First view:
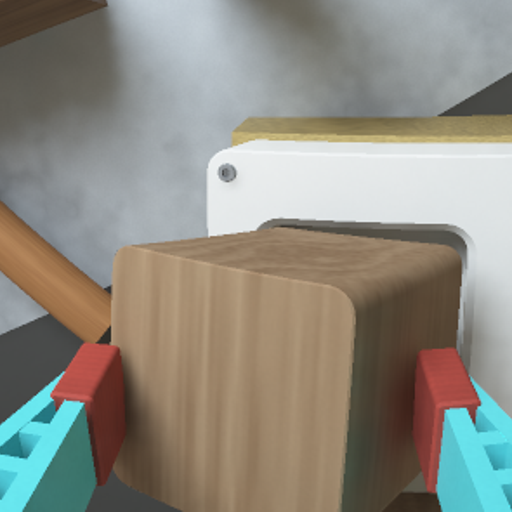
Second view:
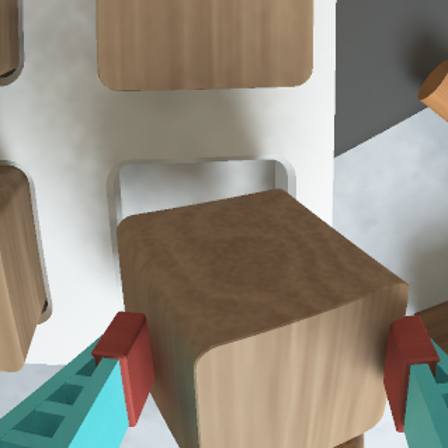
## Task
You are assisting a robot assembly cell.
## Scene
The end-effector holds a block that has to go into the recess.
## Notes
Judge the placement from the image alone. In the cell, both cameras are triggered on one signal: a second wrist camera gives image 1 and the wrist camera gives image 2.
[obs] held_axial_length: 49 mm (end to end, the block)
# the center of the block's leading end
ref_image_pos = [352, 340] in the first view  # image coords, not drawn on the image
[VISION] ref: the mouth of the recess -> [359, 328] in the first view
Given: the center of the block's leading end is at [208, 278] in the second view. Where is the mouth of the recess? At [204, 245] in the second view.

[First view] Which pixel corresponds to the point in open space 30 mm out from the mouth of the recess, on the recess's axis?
[337, 382]

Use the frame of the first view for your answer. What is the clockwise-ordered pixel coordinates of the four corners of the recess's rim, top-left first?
[258, 224], [469, 232], [457, 421], [260, 406]

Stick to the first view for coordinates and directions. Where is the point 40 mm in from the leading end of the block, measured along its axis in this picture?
[244, 391]

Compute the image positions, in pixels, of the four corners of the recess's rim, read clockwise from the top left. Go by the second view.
[111, 167], [289, 159], [288, 308], [128, 320]

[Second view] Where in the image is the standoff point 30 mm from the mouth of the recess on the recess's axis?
[215, 298]

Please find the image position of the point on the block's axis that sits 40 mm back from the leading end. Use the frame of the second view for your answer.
[285, 373]

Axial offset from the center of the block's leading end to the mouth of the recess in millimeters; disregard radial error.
14.5 mm

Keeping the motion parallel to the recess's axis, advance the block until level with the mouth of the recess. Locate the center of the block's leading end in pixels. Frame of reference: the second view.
[203, 254]

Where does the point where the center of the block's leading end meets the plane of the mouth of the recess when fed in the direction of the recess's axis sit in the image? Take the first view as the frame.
[361, 317]

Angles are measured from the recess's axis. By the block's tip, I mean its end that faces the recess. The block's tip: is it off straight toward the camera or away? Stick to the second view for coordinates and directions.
Toward, by 9°.

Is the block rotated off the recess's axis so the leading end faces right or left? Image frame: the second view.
Left

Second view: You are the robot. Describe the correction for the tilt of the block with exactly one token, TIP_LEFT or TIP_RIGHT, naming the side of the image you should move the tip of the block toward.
TIP_RIGHT

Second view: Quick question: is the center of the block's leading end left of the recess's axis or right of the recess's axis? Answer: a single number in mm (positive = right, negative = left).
-0.8

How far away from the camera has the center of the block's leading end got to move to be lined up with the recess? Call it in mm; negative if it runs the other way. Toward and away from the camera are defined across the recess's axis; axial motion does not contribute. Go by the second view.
-2.8

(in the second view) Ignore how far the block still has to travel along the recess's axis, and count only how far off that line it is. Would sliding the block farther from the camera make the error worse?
Yes

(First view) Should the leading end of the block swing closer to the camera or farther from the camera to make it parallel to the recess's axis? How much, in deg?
Closer, 1°

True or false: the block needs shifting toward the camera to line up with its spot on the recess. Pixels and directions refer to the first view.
False

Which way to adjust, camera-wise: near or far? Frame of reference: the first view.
Far.
